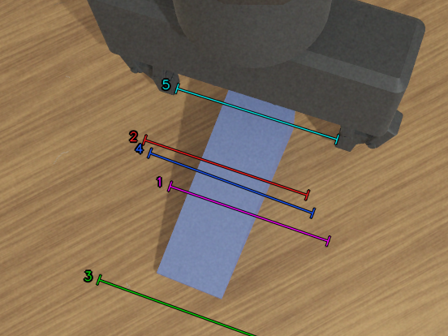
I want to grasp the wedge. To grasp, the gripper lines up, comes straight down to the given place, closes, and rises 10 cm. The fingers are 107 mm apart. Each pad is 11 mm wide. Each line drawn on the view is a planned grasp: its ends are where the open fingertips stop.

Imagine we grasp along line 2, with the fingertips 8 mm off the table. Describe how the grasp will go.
It's held firmly, and lifts cleanly.
